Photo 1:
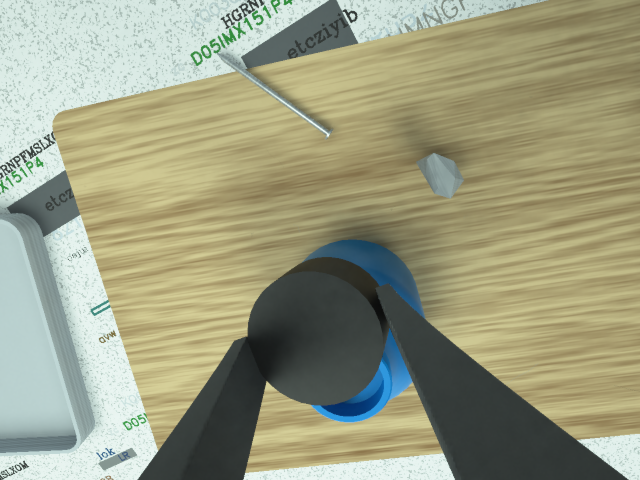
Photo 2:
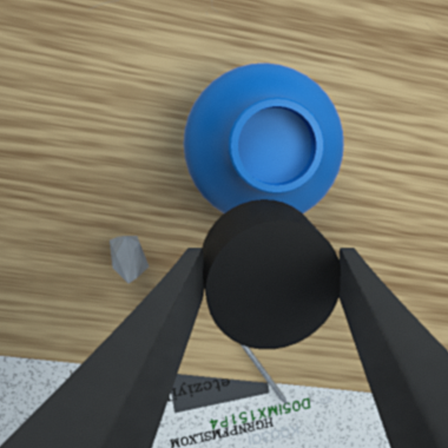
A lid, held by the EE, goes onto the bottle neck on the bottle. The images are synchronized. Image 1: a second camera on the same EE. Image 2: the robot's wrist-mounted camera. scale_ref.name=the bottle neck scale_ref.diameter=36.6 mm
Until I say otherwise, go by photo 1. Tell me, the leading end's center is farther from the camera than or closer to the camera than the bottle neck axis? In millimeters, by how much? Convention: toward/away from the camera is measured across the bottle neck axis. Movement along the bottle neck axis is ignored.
37 mm closer

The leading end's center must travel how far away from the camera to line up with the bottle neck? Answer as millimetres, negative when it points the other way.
37

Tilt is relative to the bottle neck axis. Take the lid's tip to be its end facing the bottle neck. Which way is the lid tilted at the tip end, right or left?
Right

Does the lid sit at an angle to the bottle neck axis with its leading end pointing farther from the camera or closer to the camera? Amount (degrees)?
5° farther

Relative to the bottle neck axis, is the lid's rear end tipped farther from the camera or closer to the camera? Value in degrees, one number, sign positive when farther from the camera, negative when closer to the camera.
-5

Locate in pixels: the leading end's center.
(329, 316)

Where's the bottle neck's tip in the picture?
(346, 384)

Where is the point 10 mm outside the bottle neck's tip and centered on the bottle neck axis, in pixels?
(345, 398)

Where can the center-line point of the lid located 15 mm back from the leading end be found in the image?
(319, 331)

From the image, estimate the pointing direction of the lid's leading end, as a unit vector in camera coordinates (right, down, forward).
[0.23, -0.15, 0.96]

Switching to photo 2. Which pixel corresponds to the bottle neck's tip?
(277, 146)

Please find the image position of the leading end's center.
(261, 257)

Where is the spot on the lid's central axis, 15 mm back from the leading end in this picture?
(270, 276)

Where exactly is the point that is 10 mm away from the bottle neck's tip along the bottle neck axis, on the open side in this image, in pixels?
(281, 146)

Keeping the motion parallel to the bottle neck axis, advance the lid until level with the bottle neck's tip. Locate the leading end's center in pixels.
(255, 244)

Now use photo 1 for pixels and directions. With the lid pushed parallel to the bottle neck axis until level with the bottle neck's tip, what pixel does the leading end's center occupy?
(333, 294)
